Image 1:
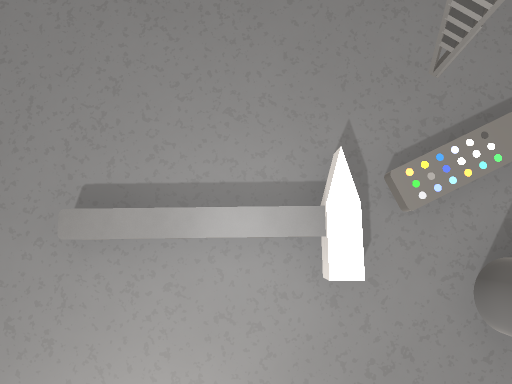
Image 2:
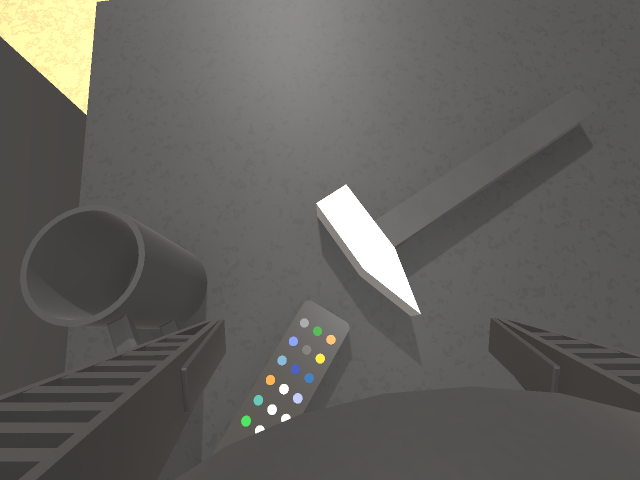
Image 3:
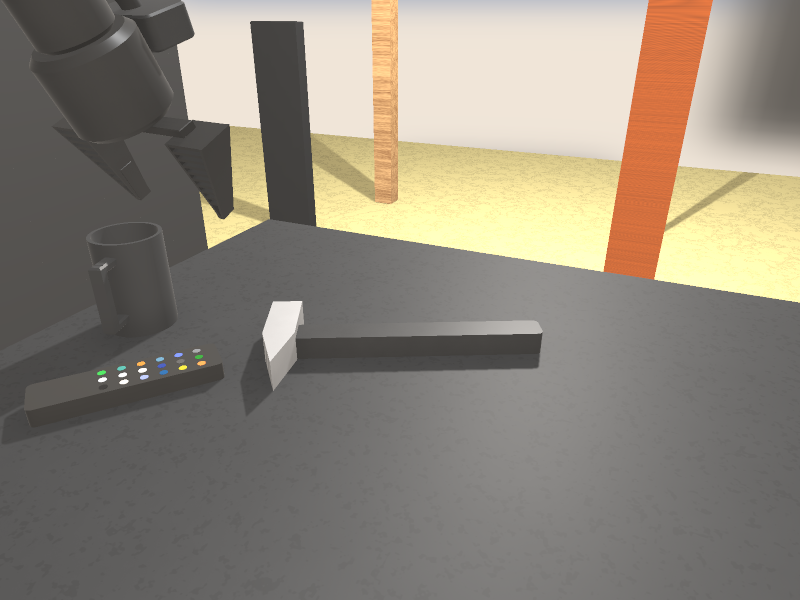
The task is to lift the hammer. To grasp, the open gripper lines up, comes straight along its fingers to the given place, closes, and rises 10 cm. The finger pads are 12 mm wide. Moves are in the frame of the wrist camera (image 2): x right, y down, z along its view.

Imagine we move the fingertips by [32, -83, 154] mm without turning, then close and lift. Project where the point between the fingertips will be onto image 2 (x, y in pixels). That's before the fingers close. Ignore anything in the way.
[373, 177]

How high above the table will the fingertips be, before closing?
37 mm

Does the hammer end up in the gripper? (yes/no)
no
